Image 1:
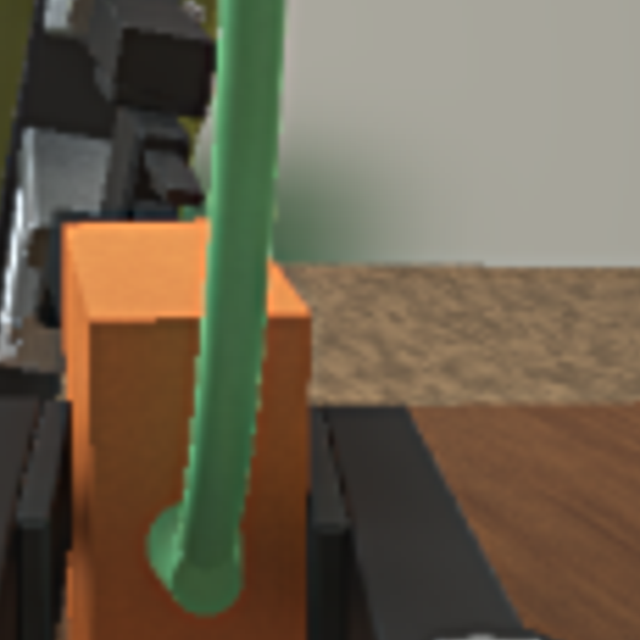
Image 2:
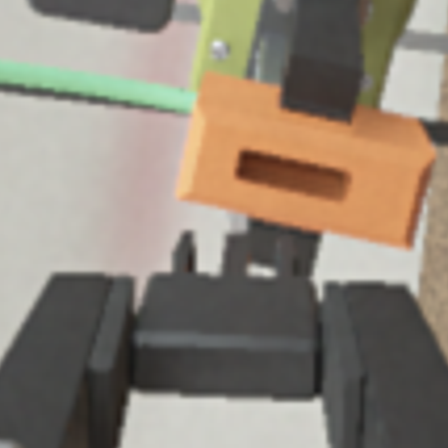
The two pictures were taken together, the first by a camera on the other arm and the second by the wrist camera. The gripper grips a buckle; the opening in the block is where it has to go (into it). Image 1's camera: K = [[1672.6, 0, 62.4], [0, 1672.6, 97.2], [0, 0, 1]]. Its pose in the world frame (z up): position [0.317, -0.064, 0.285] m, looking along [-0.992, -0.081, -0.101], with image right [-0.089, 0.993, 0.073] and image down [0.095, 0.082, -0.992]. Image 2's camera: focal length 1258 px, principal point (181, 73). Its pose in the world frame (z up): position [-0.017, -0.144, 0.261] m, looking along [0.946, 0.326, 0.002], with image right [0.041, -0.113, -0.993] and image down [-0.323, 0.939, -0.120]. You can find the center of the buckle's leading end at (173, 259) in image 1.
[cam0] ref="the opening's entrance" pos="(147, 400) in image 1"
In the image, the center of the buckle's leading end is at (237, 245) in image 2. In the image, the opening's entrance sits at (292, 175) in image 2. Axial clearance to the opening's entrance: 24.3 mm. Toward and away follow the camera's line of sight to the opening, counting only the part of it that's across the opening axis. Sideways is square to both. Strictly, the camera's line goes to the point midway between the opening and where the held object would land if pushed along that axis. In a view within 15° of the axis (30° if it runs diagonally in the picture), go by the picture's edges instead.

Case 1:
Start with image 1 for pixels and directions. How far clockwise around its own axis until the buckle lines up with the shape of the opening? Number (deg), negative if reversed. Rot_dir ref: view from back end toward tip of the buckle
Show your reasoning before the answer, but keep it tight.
Across its tip, its midline runs from (154, 256) to (192, 262)
Matched to the opening, that would run from (154, 260) to (192, 259)
So it's rolled about 11° counterclockwise
Answer: 11
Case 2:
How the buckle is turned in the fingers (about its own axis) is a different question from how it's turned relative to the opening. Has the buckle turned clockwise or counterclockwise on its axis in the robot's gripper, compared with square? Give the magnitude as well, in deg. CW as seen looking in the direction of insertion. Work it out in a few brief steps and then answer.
Across its tip, its midline runs from (154, 256) to (192, 262)
Square in the fingers, that would run from (154, 256) to (192, 262)
So it's rolled about 0°
Answer: 0°
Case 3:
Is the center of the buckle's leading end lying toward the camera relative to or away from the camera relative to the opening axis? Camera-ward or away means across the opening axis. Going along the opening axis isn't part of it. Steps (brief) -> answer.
Image 1: tip at (173, 259), opening at (147, 400)
Image 2: tip at (237, 245), opening at (292, 175)
Let g be the gap along the axis, d the offset away from image 1's camera, and s the offset to the right in image 1
s ≈ 7.7 mm
In image 1 it looks 13.1 mm out along the axis: 0.35 g - 0.94 d + 0.07 s = 13.1
In image 2 it looks 9.4 mm out along the axis: 0.25 g + 0.58 d + 0.78 s = 9.4
Solving: g = 23.9 mm, d = -4.5 mm
Answer: toward
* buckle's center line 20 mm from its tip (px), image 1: (152, 217)
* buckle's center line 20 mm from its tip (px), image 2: (232, 295)
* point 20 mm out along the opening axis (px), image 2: (294, 210)
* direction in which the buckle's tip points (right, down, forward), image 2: [0.07, -0.17, 0.98]
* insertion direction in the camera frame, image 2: [0.07, -0.17, 0.98]
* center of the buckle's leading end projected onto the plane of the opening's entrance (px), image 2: (241, 199)
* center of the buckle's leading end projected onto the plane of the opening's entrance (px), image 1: (206, 326)
